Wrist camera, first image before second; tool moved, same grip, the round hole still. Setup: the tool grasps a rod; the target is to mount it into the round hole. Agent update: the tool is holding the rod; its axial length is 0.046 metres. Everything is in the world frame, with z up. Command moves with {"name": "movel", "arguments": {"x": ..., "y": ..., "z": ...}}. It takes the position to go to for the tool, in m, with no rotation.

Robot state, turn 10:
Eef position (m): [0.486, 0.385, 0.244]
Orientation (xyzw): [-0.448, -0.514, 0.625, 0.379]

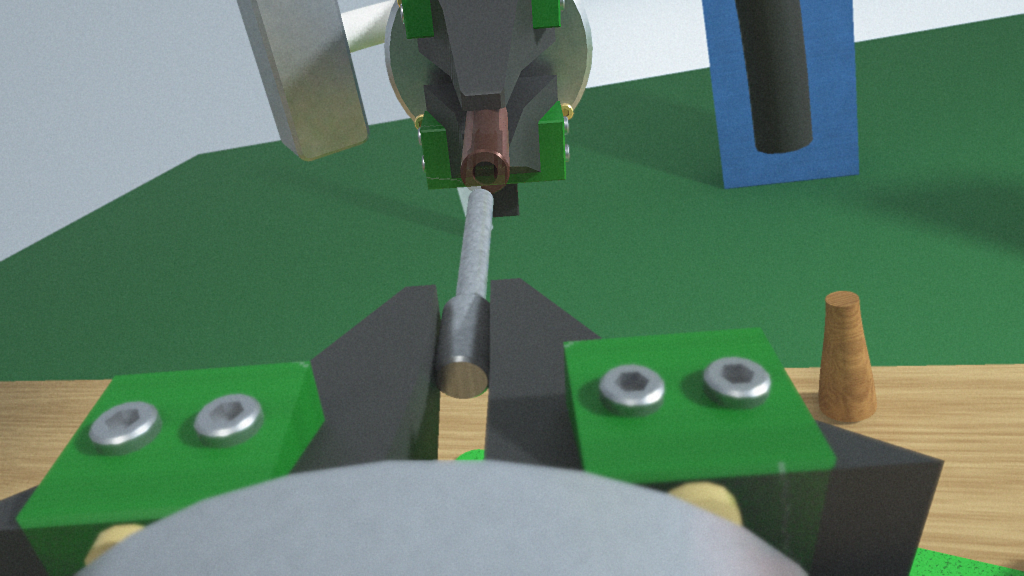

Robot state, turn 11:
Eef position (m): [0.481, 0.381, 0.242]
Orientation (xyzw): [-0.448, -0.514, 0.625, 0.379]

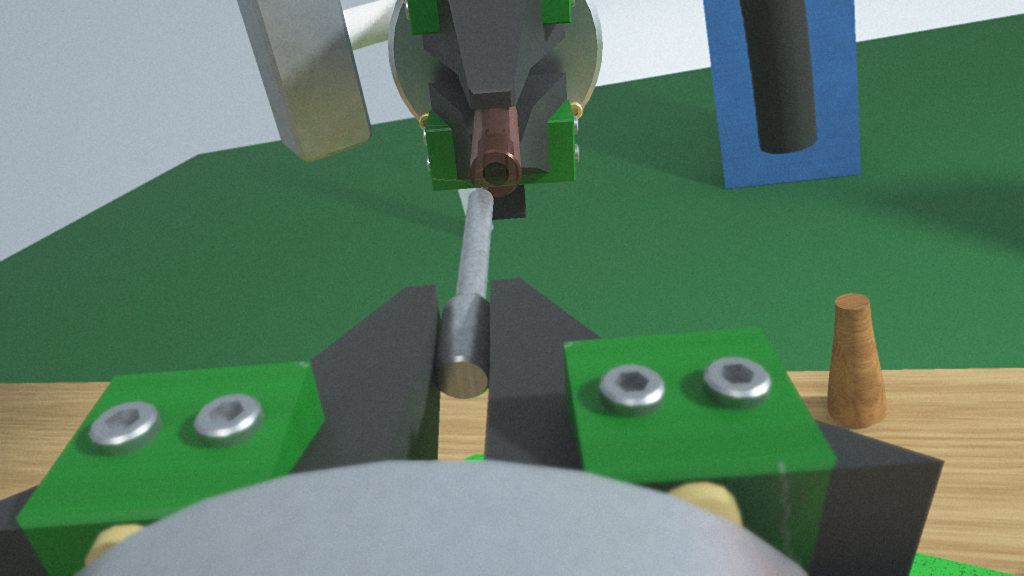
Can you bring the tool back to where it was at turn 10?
{"name": "movel", "arguments": {"x": 0.486, "y": 0.385, "z": 0.244}}
